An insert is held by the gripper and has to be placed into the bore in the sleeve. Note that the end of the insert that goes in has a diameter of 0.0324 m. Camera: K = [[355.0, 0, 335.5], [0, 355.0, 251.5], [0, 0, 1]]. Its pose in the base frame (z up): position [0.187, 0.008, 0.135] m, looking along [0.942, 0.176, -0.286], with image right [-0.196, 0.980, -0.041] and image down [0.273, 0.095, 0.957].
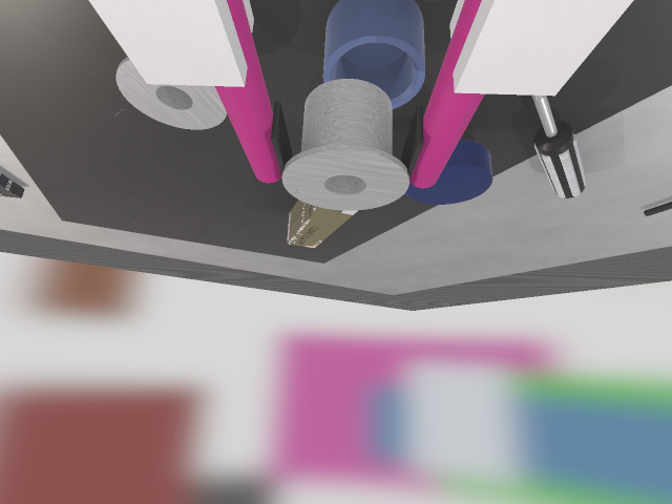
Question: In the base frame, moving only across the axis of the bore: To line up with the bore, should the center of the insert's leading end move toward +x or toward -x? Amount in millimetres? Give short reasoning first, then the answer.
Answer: Move to the right ≈ 9.6 mm, along [-0.25, 0.97, 0.00]
Move further from the camera ≈ 8.4 mm, along [0.97, 0.25, 0.00]
x: 9.6 × -0.25 + 8.4 × 0.97 = 5.7 mm
Answer: 5.7 mm +x

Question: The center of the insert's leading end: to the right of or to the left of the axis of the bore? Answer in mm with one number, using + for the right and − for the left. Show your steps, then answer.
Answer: Leading end at (348, 111), bore at (373, 79)
Gap along the axis ≈ 22.2 mm
Pushed straight in, it lands at (349, 63)
Its miss has a component of 24.0 px to the left
Scale that way ≈ 2.5 px/mm
Offset = 24.0 / 2.5 = 9.6 mm
Answer: -9.6

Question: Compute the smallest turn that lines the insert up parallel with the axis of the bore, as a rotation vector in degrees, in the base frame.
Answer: [0, 0, 0]

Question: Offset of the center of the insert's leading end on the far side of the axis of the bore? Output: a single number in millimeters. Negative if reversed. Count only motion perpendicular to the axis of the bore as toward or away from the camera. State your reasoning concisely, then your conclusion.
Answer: Leading end at (348, 111), bore at (373, 79)
Gap along the axis ≈ 22.2 mm
Pushed straight in, it lands at (349, 63)
Its miss has a component of 16.1 px nearer to the camera
Scale that way ≈ 1.93 px/mm
Offset = 16.1 / 1.93 = 8.3 mm
Answer: -8.3

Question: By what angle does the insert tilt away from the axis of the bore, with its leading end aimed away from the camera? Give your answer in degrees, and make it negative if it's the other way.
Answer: 0

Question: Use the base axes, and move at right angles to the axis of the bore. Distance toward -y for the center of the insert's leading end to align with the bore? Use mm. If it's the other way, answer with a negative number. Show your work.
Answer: Move to the right ≈ 9.6 mm, along [-0.25, 0.97, 0.00]
Move further from the camera ≈ 8.4 mm, along [0.97, 0.25, 0.00]
y: 9.6 × 0.97 + 8.4 × 0.25 = 11.4 mm
Answer: -11.4

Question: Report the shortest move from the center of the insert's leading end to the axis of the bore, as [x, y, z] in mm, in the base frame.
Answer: [5.8, 11.4, 0.0]

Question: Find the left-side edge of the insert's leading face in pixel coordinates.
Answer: (305, 111)

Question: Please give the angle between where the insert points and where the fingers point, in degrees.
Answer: 90

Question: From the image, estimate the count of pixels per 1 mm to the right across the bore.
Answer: 2.4

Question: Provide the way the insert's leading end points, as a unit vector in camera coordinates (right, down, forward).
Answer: [0.04, -0.96, 0.29]

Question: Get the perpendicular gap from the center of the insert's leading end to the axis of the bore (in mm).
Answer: 12.7
